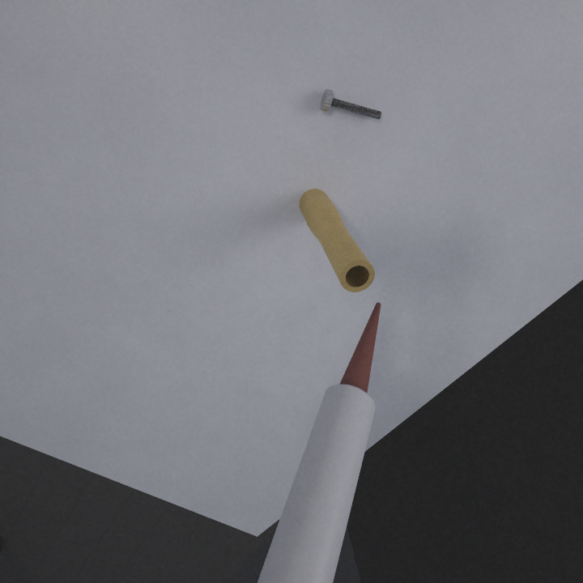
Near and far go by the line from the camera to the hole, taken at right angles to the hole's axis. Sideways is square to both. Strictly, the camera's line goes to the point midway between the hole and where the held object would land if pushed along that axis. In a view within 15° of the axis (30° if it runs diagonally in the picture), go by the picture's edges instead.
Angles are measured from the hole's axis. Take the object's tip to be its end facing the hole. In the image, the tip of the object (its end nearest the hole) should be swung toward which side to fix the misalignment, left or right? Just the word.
left
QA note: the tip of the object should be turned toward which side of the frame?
Left
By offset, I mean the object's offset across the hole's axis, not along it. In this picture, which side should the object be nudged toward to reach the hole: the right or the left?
It should be nudged toward the left.
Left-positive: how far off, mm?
-1.5 mm
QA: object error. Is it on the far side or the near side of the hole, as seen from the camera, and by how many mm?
Near side, 2.3 mm
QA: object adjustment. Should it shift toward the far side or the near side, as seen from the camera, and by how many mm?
Far side, 2.3 mm
